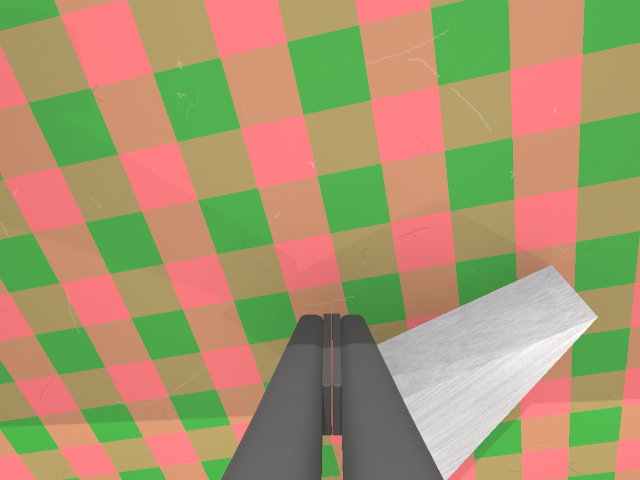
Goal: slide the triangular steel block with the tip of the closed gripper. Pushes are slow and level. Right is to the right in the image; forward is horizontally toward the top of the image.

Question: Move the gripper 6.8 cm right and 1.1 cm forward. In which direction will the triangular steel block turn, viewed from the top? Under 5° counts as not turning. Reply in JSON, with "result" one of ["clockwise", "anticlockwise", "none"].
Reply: {"result": "clockwise"}

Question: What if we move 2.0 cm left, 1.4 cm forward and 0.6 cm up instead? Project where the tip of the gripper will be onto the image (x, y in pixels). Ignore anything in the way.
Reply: (259, 306)

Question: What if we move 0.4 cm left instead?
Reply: (319, 336)
